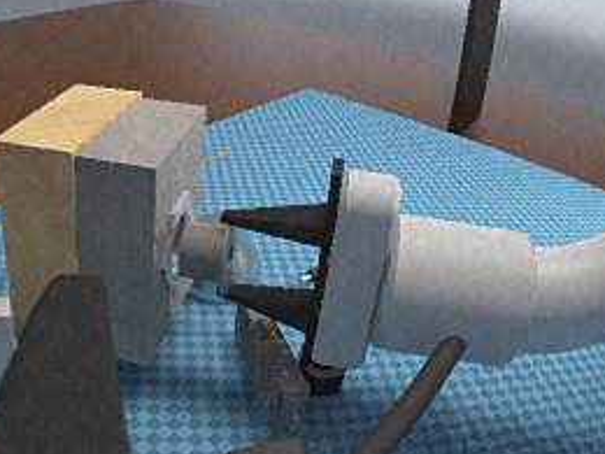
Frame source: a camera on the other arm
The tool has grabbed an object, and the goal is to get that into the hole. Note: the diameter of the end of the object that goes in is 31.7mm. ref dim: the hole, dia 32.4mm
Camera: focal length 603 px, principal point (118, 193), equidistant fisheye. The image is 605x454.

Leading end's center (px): (185, 249)
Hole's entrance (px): (180, 241)
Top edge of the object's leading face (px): (190, 221)
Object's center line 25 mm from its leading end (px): (229, 256)
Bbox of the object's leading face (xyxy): [177, 221, 193, 277]
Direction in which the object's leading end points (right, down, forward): [-0.93, -0.14, 0.35]
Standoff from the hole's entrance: 4.3 mm
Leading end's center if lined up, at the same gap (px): (187, 243)
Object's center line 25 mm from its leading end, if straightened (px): (229, 258)
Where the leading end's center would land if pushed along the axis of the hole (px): (178, 247)
